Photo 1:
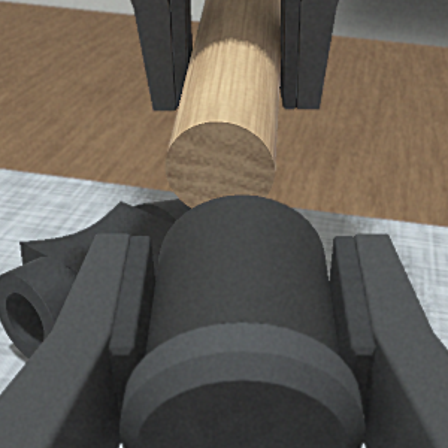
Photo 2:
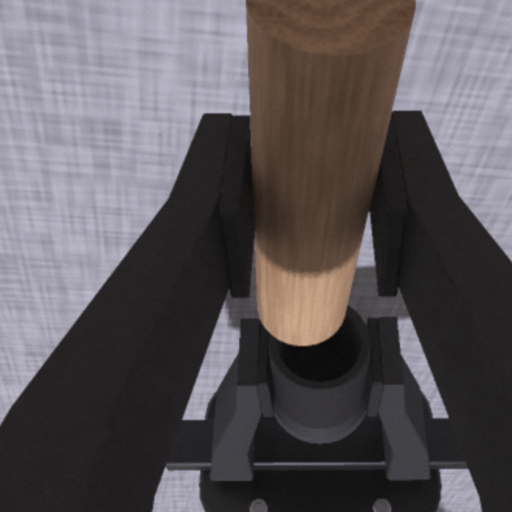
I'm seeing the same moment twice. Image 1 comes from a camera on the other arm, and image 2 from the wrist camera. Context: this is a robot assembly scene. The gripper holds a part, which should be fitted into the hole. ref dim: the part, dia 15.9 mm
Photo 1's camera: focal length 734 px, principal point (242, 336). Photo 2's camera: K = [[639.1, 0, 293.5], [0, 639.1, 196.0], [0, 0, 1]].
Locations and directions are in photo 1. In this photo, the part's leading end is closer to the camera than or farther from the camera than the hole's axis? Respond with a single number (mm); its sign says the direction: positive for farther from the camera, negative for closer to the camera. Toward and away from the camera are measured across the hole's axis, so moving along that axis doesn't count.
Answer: -2

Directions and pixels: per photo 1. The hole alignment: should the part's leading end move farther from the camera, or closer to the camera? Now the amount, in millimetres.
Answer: farther, 2 mm
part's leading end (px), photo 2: (301, 303)

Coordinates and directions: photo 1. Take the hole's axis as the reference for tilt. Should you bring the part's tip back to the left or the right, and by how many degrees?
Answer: The right, 3°
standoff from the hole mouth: 20 mm
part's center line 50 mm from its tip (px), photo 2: (319, 111)
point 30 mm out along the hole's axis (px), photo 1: (242, 148)
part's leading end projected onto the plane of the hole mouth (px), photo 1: (216, 253)
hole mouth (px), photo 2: (319, 341)
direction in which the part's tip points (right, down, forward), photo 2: [-0.03, 0.57, 0.82]
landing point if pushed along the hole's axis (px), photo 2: (303, 349)

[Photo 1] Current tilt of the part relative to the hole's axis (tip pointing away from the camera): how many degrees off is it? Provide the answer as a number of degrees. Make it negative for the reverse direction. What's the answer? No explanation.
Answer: 3

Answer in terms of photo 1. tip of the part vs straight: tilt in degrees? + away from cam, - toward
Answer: +3°

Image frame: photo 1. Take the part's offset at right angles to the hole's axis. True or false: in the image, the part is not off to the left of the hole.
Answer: False

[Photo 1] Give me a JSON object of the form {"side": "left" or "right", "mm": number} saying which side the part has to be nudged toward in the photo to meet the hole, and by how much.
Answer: {"side": "right", "mm": 3}
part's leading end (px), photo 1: (219, 171)
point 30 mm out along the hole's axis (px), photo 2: (319, 263)
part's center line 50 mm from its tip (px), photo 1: (241, 26)
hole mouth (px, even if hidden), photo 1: (242, 264)

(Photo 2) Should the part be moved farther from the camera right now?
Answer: Yes
